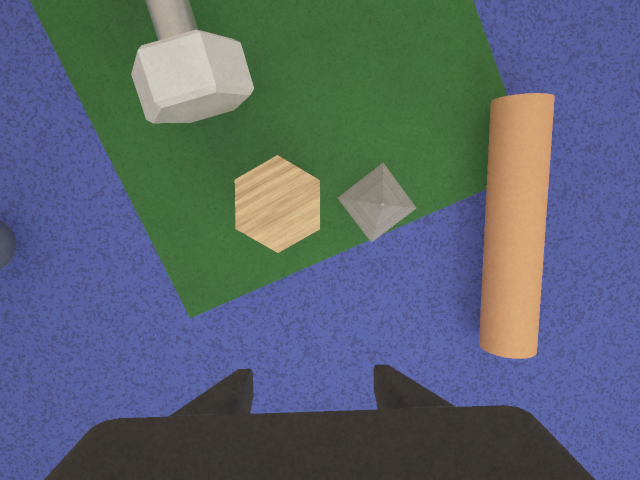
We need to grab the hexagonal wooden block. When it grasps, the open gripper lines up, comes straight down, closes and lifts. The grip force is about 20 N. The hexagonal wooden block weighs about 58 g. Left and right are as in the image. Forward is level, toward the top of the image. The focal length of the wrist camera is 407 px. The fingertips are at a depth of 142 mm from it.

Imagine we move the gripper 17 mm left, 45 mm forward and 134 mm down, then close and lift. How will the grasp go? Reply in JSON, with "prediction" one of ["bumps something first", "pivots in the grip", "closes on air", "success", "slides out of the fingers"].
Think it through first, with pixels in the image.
Open fingertips: (254, 221) and (318, 219)
Their height above the table: 18 mm
Way in: a finger hits the hexagonal wooden block at (242, 218).
Answer: {"prediction": "bumps something first"}
